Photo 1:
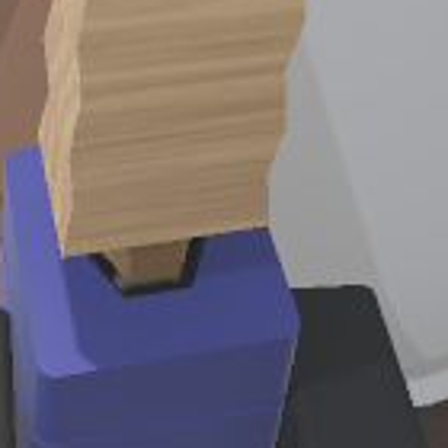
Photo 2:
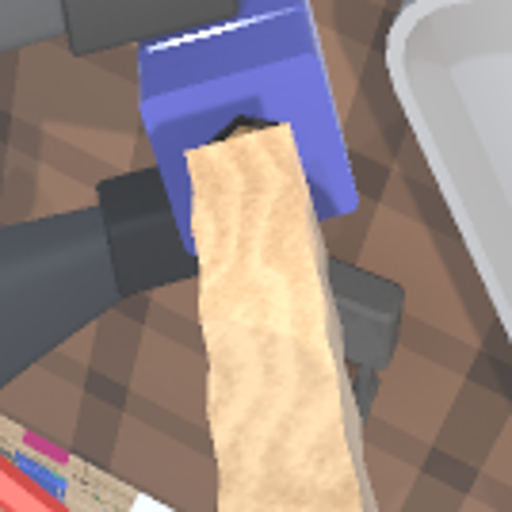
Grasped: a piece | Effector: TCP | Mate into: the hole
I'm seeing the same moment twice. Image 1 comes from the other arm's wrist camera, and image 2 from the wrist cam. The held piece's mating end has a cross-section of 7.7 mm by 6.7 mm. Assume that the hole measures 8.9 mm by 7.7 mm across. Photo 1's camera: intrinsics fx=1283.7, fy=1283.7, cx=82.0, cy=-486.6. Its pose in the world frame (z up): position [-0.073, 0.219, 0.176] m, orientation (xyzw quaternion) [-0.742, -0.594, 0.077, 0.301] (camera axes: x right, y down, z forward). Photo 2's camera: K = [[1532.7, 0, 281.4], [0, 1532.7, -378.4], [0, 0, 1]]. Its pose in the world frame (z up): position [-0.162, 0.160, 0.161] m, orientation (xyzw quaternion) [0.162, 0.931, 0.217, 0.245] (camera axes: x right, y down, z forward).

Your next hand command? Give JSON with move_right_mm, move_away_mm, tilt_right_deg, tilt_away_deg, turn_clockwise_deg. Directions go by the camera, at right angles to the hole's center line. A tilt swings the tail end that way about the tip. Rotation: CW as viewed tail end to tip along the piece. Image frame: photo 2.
{"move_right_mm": 0.1, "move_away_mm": 0.1, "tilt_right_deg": 0, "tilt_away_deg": 0, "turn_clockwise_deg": 0}
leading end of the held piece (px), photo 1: [143, 237]
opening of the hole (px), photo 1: [144, 237]
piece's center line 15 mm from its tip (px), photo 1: [159, 95]
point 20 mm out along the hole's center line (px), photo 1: [166, 43]
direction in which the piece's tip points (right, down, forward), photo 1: [-0.06, 0.90, 0.43]
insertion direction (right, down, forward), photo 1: [-0.06, 0.90, 0.43]
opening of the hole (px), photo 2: [251, 156]
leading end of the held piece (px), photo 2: [250, 156]
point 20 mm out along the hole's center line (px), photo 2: [274, 307]
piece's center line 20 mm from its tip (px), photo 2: [272, 307]
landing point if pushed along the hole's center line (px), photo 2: [249, 155]
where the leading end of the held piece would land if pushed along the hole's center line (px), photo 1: [143, 238]
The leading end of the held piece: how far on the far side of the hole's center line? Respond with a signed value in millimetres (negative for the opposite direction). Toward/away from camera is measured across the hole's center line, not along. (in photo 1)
-0.2
